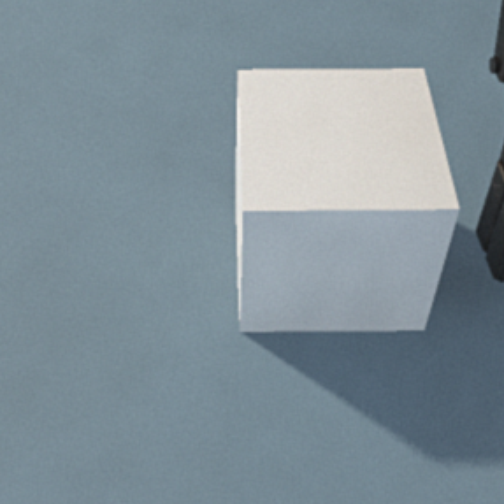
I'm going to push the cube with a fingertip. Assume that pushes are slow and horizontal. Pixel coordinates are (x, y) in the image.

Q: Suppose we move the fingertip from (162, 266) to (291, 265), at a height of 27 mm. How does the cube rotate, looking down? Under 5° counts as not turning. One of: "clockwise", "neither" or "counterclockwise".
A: counterclockwise

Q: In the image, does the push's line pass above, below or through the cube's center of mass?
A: Below it

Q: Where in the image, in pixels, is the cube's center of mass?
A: (331, 200)

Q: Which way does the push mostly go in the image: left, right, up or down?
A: right
